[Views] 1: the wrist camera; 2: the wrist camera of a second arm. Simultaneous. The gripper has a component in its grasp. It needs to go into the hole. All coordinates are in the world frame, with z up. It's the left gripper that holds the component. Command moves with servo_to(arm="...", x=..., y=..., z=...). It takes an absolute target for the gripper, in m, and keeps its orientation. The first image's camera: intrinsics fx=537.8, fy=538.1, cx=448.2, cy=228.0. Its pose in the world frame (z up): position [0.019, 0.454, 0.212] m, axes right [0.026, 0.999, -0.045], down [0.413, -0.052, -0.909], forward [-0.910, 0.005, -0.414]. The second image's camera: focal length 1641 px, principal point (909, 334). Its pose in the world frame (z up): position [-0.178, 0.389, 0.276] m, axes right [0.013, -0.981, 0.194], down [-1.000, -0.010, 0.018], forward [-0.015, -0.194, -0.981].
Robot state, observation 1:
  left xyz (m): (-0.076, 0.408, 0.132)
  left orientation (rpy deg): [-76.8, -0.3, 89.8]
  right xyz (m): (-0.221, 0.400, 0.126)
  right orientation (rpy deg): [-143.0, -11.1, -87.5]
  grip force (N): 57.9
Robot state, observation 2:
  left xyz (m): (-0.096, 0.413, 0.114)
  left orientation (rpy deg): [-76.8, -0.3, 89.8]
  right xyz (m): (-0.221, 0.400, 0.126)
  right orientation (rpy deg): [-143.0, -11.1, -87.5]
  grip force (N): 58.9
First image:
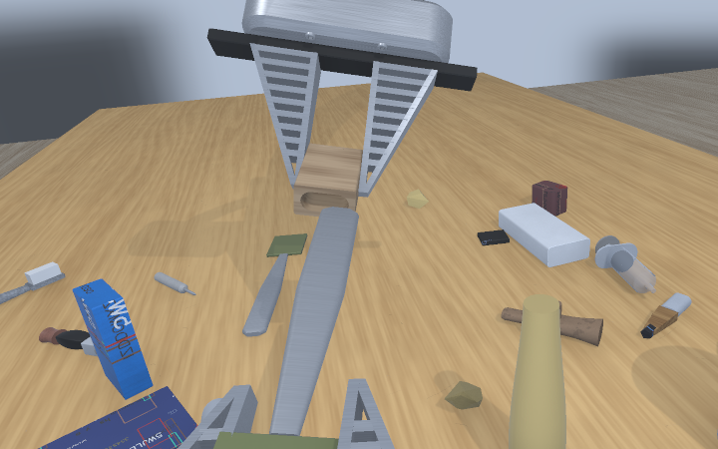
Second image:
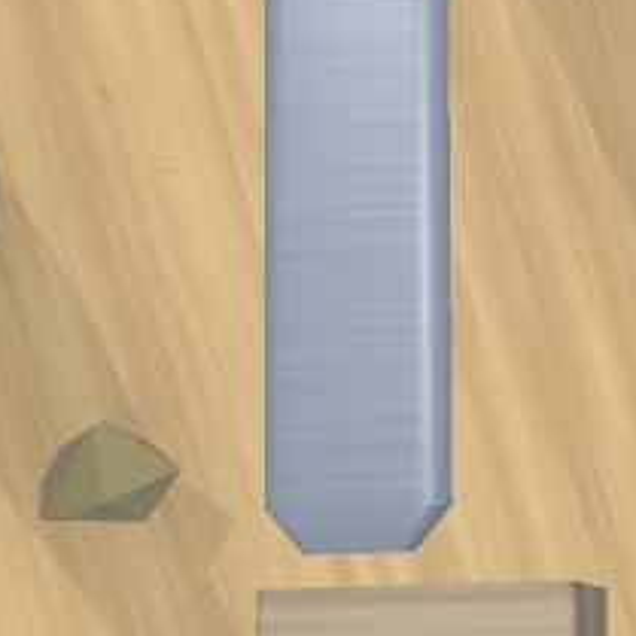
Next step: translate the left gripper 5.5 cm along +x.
servo_to(arm="left", x=-0.041, y=0.413, z=0.114)

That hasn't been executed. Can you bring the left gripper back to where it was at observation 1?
servo_to(arm="left", x=-0.076, y=0.408, z=0.132)
